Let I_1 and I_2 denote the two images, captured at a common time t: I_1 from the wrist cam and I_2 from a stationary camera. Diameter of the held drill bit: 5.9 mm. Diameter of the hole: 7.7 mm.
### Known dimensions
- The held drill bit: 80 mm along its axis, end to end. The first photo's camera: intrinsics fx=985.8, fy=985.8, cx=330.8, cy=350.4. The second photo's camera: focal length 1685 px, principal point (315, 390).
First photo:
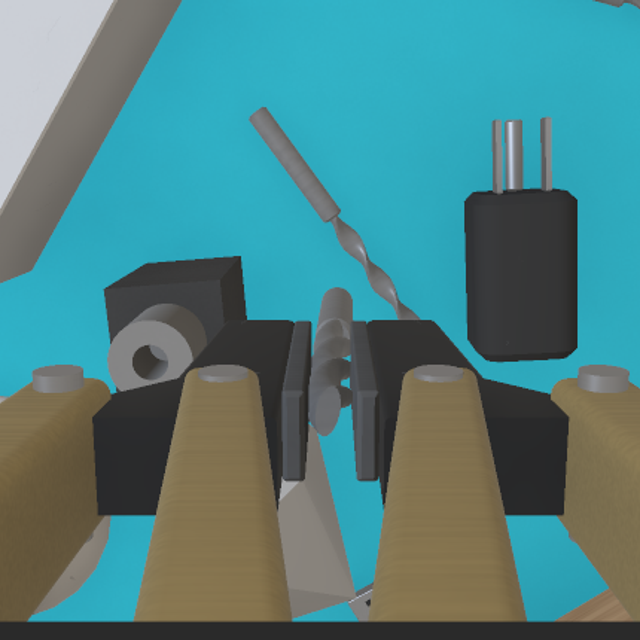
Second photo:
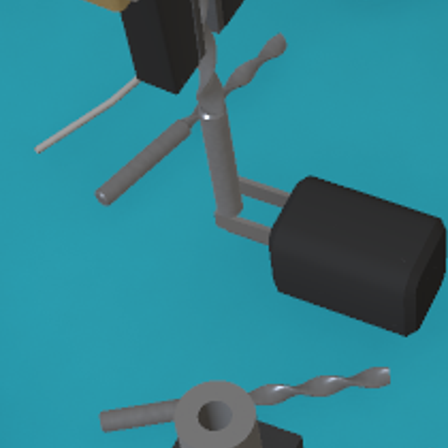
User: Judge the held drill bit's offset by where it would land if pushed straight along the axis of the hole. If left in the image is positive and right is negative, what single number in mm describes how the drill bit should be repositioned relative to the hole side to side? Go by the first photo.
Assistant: +39.5 mm
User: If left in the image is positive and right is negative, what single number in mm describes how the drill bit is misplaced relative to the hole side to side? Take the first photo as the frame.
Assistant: -39.5 mm
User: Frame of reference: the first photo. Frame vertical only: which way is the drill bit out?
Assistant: Toward the top
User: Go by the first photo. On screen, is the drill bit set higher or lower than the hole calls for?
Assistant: higher
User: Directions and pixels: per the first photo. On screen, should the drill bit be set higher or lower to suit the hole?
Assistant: lower
